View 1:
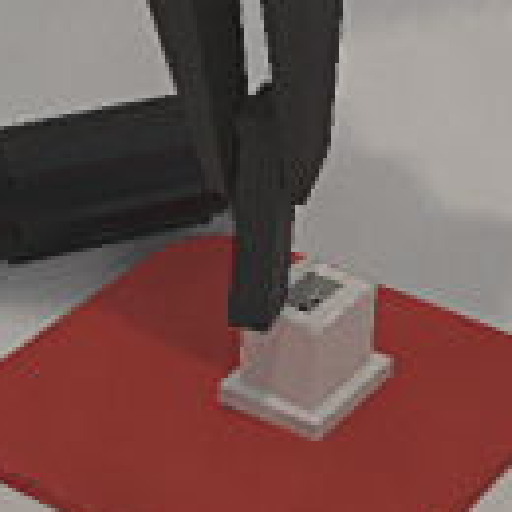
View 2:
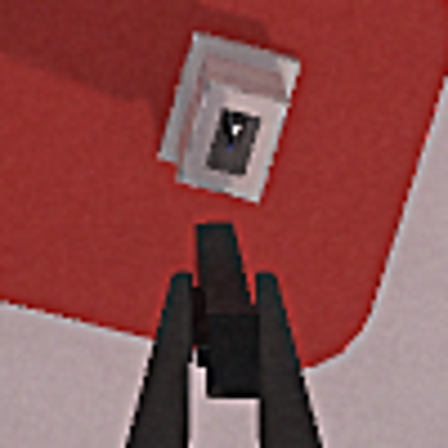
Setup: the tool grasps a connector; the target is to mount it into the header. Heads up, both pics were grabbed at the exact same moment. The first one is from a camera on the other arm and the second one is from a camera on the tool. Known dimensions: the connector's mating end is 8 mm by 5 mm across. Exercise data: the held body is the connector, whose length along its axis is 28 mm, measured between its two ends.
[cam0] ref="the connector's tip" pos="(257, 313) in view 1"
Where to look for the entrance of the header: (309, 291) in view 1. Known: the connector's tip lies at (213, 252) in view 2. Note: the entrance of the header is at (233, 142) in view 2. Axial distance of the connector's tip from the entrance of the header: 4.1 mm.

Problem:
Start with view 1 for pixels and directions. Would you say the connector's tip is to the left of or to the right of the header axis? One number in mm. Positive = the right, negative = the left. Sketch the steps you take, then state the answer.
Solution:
Tip at (257, 313), header at (309, 291)
Gap along the axis ≈ 4.1 mm
Pushed straight in, it lands at (257, 342)
Its miss has a component of 51.0 px to the left
Scale that way ≈ 8.07 px/mm
Offset = 51.0 / 8.07 = 6.3 mm
Final answer: -6.3

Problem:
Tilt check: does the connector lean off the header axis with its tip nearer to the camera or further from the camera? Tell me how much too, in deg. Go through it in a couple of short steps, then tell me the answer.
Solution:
If it were straight, the connector would be seen about 56° from end-on
It's seen about 57° from end-on
Its back end leans 57 - 56 = 1° further from the camera, so its tip points nearer to the camera
Final answer: 1° nearer

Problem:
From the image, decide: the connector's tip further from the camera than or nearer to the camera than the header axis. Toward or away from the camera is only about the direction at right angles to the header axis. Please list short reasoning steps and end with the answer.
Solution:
View 1: tip at (257, 313), header at (309, 291)
View 2: tip at (213, 252), header at (233, 142)
Let g be the gap along the axis, d the offset away from view 1's camera, and s the offset to the right in view 1
s ≈ -6.3 mm
In view 1 it looks -2.9 mm out along the axis: 0.84 g + 0.55 d + 0.01 s = -2.9
In view 2 it looks 13.1 mm out along the axis: 0.34 g - 0.93 d - 0.15 s = 13.1
Solving: g = 4.2 mm, d = -11.5 mm
Final answer: nearer

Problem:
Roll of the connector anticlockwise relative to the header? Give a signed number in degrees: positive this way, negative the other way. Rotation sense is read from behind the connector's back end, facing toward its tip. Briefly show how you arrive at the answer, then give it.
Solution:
Across its tip, its midline runs from (238, 309) to (277, 318)
Matched to the header, that would run from (240, 306) to (274, 321)
So it's rolled about 16° anticlockwise
Final answer: 16
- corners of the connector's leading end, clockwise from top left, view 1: (248, 293), (287, 302), (267, 335), (227, 325)
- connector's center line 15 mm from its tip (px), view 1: (266, 205)
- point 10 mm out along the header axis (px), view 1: (312, 224)
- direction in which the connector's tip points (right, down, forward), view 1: [-0.05, 0.83, 0.56]
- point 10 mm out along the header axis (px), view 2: (237, 171)
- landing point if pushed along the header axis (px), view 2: (212, 238)

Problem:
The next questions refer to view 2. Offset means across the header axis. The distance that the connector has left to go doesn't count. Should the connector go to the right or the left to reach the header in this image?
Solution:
The right
